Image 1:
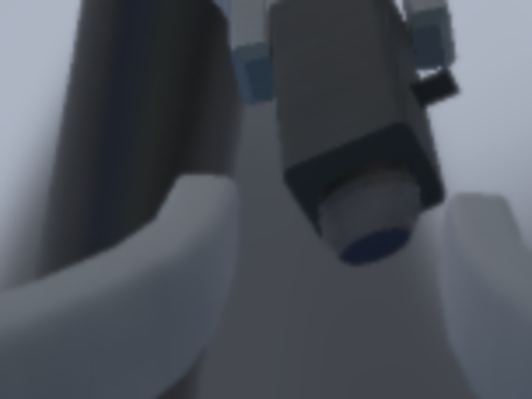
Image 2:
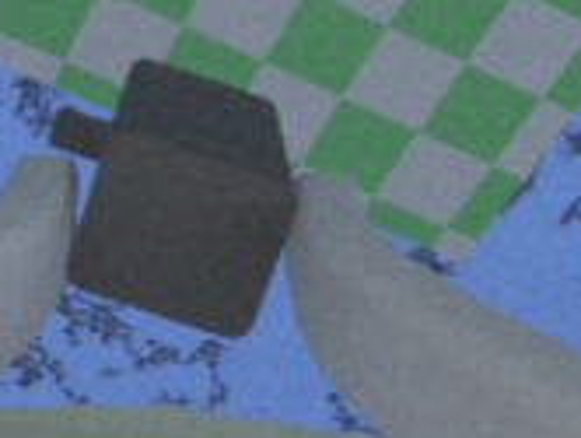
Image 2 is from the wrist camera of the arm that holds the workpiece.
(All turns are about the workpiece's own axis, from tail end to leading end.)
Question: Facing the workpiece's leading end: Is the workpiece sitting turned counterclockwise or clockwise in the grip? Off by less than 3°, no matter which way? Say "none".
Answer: Counterclockwise
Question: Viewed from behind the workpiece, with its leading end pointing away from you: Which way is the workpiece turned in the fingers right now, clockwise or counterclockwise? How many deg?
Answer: 15° clockwise
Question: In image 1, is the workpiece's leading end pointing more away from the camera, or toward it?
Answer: Toward
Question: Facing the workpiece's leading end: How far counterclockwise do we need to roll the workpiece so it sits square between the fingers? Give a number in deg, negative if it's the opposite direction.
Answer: -15
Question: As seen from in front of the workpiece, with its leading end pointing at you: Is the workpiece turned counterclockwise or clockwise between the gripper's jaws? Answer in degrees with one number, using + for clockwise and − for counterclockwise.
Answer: -15
